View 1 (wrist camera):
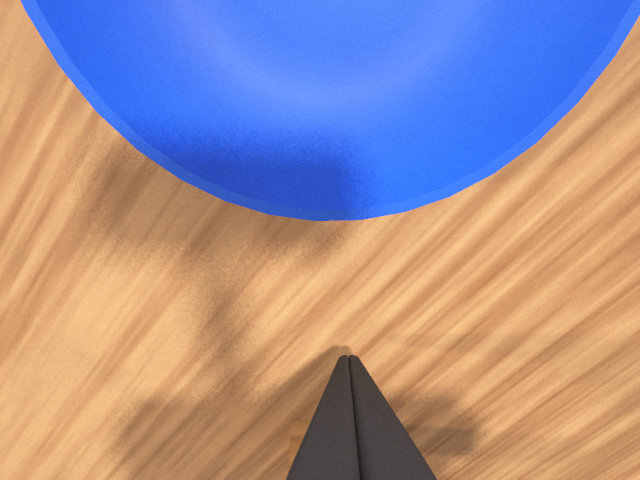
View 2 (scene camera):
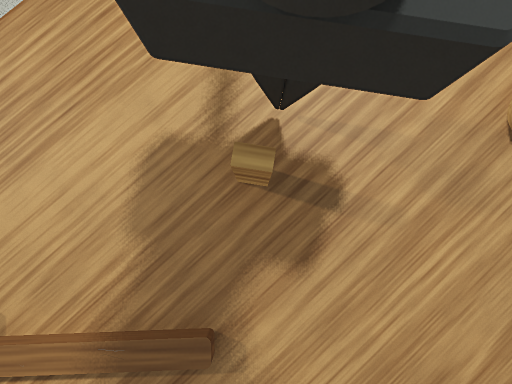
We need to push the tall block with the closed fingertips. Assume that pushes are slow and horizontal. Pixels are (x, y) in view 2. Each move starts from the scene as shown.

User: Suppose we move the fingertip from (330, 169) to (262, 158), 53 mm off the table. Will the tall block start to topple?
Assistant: Yes.

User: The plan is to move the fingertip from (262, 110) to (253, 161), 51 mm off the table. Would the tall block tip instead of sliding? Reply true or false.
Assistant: true
